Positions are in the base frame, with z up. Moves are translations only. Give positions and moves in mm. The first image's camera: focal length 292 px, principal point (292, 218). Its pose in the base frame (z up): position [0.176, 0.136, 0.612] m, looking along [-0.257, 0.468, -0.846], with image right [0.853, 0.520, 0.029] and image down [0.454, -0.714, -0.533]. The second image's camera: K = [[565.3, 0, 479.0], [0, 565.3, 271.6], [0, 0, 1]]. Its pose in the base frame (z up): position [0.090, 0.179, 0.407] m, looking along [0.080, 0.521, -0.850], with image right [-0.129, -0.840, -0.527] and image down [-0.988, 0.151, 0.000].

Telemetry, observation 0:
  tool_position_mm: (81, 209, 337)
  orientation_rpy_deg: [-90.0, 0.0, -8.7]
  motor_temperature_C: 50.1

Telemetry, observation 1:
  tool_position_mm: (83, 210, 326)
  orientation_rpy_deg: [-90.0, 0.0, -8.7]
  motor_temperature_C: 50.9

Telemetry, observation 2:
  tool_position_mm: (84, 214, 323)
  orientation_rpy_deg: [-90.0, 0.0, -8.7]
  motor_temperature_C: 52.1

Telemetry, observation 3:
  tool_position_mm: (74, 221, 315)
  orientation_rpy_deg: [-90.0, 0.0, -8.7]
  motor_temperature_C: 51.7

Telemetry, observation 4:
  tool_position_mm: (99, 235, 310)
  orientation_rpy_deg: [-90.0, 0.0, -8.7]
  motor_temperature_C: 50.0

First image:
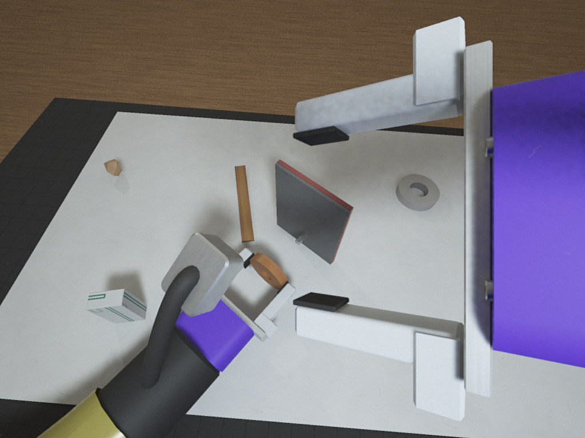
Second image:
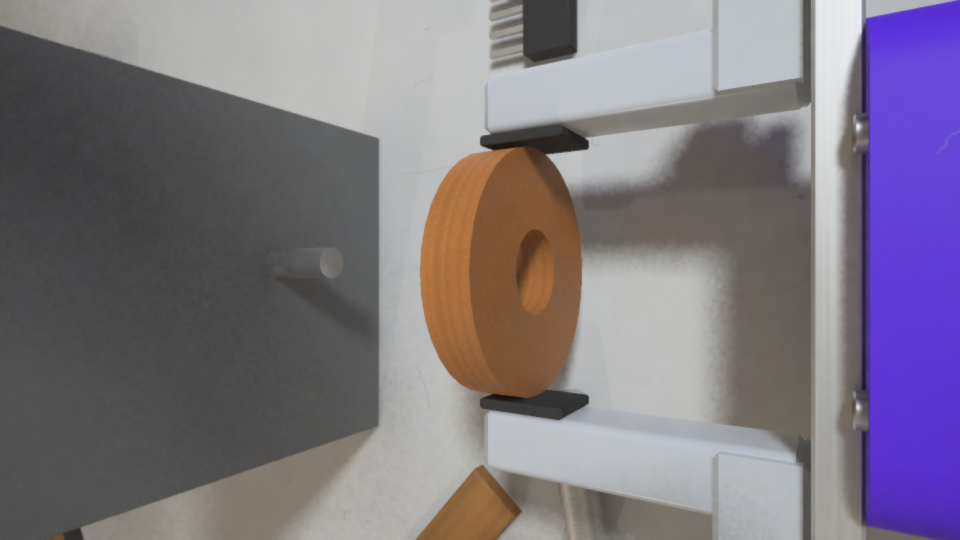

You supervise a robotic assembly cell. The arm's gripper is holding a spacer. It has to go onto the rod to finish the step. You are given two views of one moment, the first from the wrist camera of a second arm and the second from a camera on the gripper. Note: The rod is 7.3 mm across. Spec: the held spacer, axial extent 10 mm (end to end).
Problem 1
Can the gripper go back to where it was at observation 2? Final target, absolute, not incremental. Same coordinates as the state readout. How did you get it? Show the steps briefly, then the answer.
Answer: Now at (99, 235, 310)
Move by (-15, -21, 13)
x: 99 - 15 = 84
y: 235 - 21 = 214
z: 310 + 13 = 323
=> (84, 214, 323)
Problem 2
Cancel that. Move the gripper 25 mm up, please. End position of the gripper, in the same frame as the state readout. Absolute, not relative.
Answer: (99, 235, 335)
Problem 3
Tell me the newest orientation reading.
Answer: [-90.0, 0.0, -8.7]
